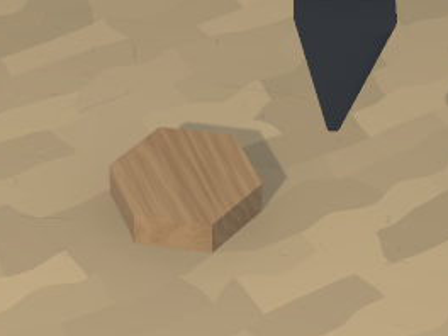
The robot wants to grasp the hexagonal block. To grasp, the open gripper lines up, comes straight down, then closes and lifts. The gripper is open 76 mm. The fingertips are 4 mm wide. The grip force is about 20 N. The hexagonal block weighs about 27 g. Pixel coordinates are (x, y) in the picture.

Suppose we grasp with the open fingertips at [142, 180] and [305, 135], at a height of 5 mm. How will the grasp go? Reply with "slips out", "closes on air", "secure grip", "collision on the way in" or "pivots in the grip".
collision on the way in
